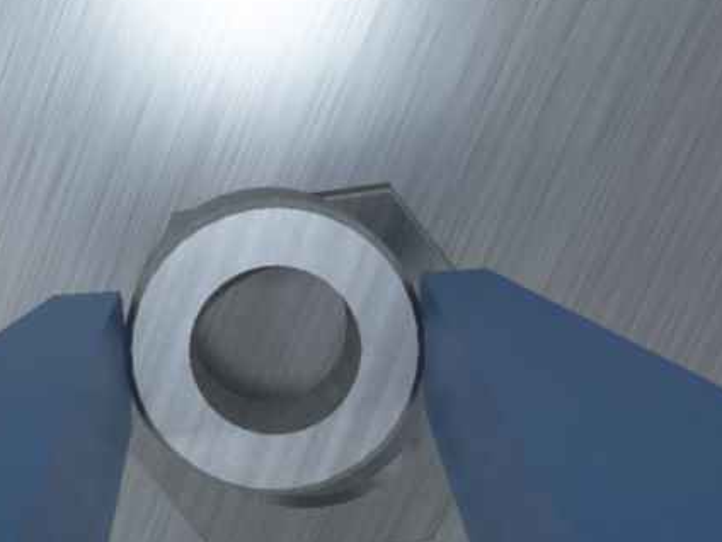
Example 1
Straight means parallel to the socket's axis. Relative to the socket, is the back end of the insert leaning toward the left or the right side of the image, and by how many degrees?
Toward the right side, 2.6 degrees
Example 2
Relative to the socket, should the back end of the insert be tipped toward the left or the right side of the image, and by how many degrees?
Toward the left side, 2.6 degrees
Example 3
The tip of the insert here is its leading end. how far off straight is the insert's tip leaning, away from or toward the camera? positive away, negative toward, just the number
+5.8°
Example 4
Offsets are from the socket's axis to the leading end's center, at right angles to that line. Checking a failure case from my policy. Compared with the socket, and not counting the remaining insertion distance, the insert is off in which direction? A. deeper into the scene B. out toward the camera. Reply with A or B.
B
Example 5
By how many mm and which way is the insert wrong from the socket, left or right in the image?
4 mm left
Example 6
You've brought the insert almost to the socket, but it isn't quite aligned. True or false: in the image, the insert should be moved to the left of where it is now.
False
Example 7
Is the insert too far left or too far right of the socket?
left
